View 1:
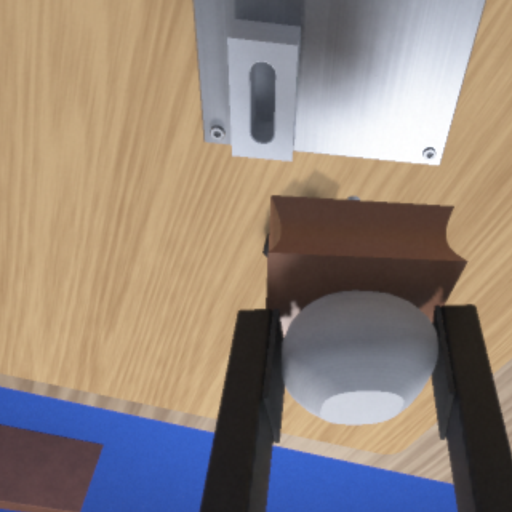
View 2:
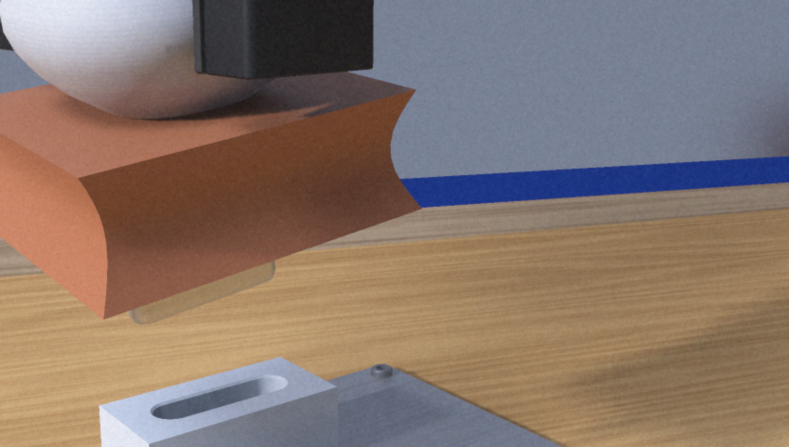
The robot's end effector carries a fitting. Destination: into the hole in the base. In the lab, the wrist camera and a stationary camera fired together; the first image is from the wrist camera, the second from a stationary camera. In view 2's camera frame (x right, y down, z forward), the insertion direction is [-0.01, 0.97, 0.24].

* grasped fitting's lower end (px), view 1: (348, 222)
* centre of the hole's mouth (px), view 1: (262, 104)
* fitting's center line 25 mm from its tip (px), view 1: (353, 292)
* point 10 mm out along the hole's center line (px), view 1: (258, 121)
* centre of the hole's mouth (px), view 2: (221, 395)
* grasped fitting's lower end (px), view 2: (205, 297)
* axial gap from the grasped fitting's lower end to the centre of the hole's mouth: 0.031 m
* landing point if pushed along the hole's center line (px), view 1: (347, 163)

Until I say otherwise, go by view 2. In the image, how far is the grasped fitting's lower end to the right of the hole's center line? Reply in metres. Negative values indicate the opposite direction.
-0.002

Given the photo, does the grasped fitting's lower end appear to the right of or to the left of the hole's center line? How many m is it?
left, 0.002 m

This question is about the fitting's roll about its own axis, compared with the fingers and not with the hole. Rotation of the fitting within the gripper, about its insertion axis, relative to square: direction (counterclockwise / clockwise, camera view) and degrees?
clockwise, 9.6°

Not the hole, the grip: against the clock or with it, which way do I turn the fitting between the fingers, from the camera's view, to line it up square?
against

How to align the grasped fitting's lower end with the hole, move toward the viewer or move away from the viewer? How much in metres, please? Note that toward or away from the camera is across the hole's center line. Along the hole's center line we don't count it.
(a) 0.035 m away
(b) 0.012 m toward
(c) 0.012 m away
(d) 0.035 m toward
a

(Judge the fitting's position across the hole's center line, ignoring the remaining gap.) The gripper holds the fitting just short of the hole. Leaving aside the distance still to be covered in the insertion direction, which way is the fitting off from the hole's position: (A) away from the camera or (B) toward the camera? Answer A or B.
B

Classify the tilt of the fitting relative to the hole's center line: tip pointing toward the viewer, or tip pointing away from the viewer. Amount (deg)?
away, 7.3°

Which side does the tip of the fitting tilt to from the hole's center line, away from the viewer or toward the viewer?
away

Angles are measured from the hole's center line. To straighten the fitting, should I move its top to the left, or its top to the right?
Top to the right

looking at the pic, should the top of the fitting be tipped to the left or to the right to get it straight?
right

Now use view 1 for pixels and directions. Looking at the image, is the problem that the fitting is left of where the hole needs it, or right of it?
It's right of it.

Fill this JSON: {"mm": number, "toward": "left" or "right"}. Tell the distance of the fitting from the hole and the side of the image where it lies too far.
{"mm": 30, "toward": "right"}

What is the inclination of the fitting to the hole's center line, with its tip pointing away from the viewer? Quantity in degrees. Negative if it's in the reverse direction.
-8.1

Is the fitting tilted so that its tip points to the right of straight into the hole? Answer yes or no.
no

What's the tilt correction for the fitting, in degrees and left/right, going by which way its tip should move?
3.9° right
